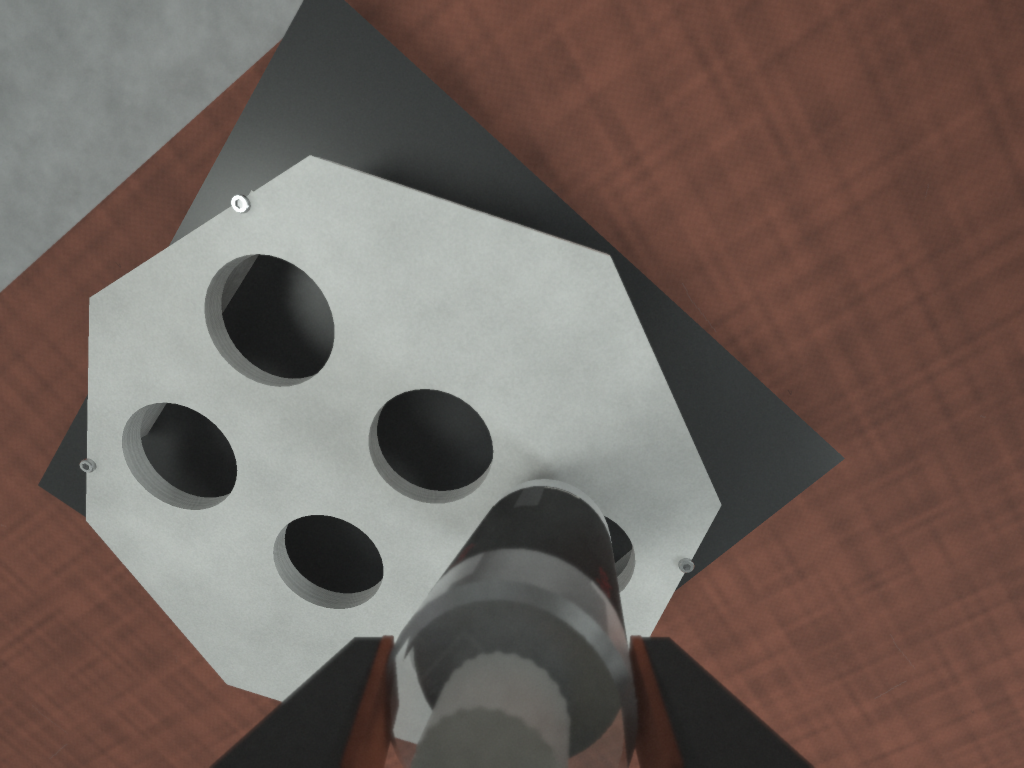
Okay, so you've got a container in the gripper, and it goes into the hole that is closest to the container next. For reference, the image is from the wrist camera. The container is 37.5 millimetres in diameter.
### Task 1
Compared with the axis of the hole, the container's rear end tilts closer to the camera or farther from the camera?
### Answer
Closer
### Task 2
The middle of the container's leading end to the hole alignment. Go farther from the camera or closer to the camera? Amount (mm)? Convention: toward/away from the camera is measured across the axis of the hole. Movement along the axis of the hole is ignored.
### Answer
Farther, 15.0 mm
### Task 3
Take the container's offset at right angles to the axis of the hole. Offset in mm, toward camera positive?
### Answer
15.0 mm
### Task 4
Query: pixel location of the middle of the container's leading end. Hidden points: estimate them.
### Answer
[546, 540]
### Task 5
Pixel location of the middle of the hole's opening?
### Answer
[574, 560]
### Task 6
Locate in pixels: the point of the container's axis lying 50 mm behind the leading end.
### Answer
[526, 621]
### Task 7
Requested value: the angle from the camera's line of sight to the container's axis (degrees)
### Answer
18.5 degrees
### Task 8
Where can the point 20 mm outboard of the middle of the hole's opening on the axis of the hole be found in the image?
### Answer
[576, 606]
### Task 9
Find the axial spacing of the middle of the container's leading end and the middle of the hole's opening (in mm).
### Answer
10.4 mm
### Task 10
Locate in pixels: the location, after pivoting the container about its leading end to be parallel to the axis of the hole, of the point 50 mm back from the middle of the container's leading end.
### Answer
[540, 694]
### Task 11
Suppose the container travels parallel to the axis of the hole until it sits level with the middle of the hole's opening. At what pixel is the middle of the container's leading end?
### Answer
[547, 520]
